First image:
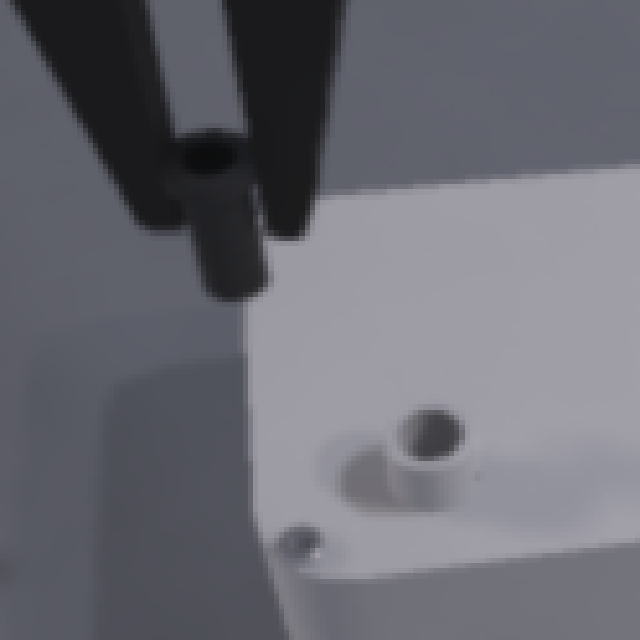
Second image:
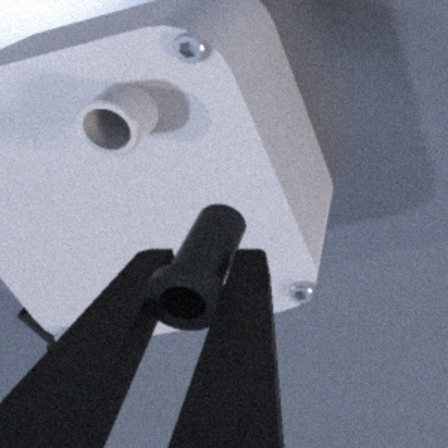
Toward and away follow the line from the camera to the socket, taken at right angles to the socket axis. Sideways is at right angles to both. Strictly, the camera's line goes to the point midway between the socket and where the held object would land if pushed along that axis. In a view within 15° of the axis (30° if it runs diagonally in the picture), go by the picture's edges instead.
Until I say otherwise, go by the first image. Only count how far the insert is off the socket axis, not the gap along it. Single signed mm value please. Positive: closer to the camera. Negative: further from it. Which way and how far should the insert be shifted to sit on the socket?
16.7
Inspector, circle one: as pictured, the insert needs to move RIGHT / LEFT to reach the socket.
Right
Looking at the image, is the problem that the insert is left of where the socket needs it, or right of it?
It's left of it.
